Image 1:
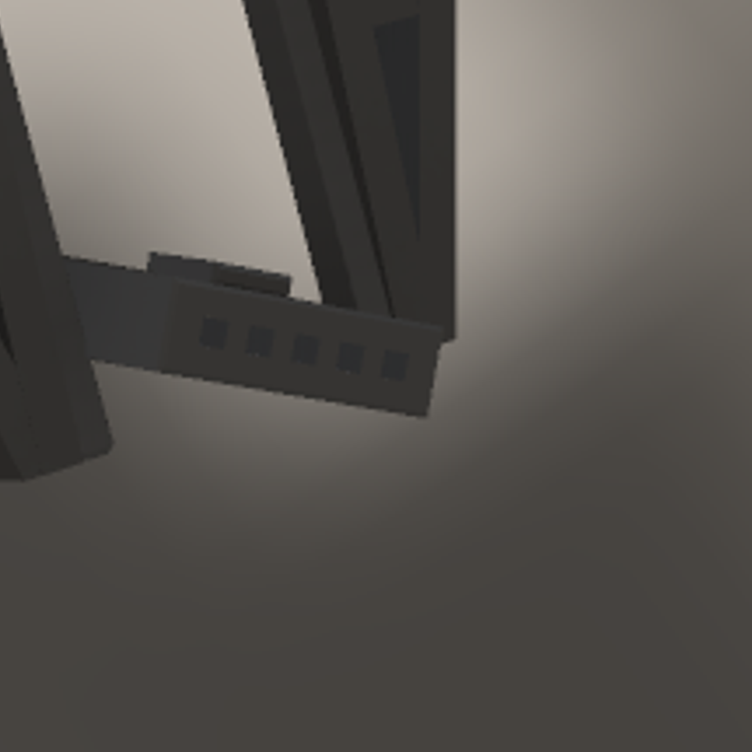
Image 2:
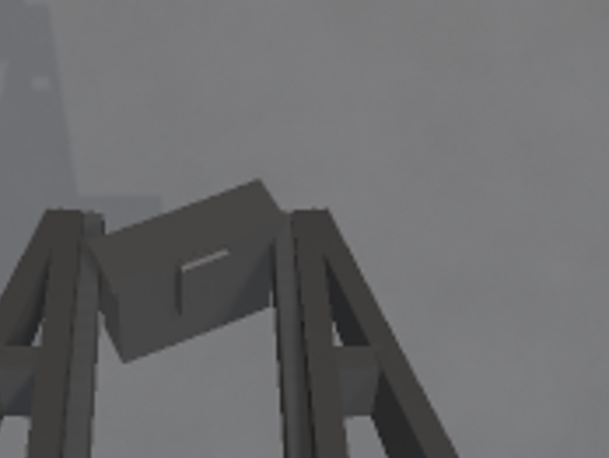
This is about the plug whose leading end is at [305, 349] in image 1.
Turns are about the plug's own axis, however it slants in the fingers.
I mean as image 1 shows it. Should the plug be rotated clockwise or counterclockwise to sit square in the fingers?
Counterclockwise
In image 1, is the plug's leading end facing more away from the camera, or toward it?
Toward
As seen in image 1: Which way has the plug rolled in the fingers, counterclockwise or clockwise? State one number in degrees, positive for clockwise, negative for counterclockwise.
+25
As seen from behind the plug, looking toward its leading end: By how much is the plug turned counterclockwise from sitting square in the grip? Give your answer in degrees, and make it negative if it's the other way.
+25
